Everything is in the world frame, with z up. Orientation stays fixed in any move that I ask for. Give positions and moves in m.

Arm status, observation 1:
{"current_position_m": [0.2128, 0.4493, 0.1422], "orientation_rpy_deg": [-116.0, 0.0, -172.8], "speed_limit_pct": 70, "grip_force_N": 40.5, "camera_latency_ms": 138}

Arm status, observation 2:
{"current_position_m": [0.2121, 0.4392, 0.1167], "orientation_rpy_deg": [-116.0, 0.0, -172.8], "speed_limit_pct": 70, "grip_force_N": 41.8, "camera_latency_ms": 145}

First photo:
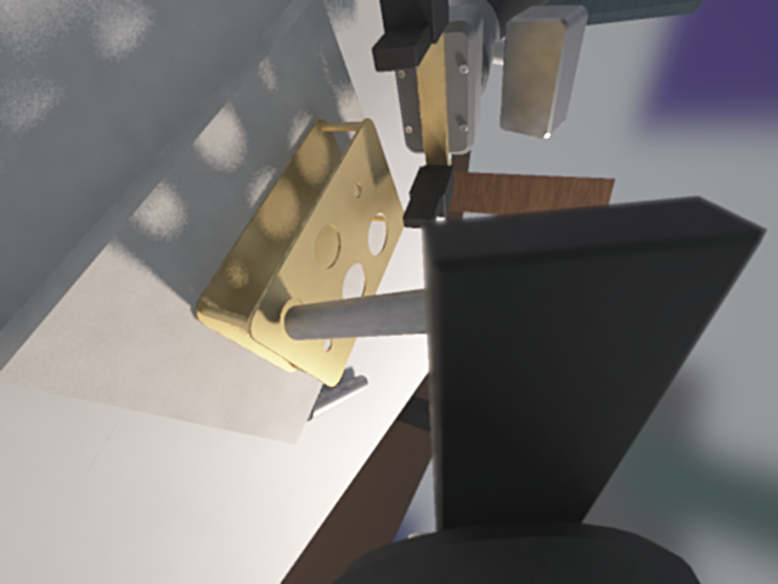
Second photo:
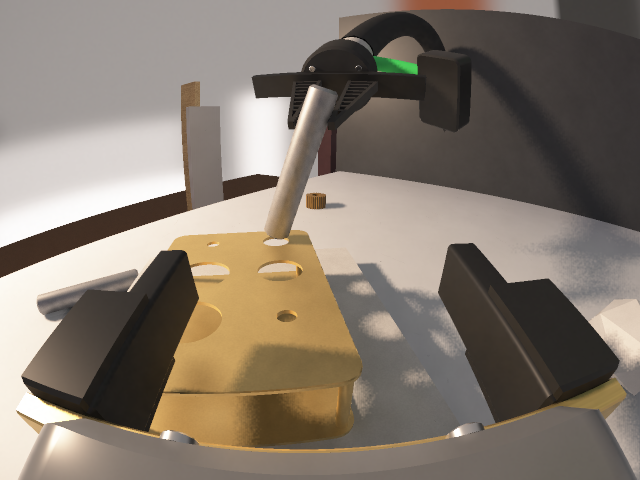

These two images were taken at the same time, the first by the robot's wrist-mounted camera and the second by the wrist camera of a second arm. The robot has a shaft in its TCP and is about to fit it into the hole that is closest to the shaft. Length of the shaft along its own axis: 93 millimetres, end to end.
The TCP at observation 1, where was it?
[0.2128, 0.4493, 0.1422]
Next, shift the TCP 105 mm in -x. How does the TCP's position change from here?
[-0.1050, 0.0000, 0.0000]
